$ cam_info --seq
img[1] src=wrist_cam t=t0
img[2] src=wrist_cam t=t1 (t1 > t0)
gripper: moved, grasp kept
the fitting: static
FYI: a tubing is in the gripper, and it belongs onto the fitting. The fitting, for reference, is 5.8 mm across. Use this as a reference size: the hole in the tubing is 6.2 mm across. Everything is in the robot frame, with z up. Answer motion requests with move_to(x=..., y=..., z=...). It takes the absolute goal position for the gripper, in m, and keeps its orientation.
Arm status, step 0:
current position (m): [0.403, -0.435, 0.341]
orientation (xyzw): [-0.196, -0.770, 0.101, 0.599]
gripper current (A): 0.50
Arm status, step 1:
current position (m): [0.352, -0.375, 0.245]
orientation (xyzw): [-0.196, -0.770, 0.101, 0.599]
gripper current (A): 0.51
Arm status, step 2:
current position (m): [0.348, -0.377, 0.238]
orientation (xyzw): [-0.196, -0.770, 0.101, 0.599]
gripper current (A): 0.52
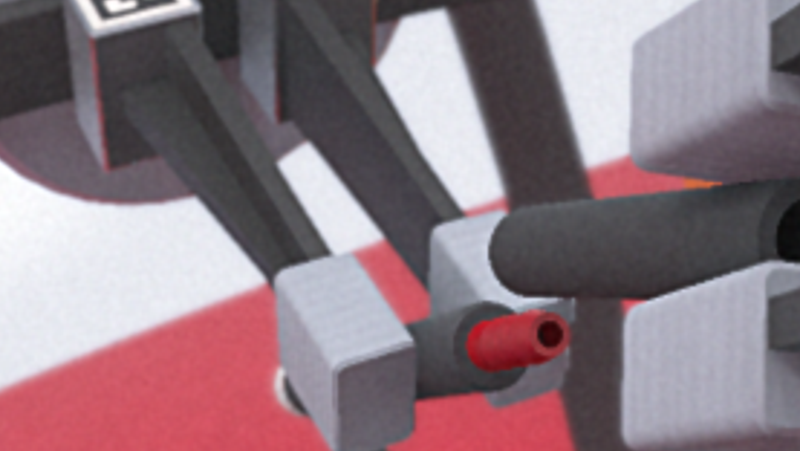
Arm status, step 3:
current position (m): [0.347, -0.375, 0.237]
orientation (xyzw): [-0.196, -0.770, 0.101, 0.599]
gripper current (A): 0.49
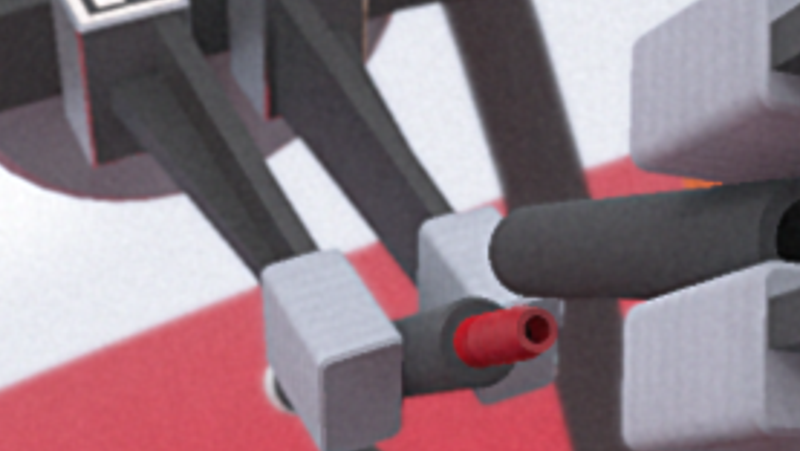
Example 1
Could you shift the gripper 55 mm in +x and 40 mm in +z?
move_to(x=0.402, y=-0.375, z=0.277)
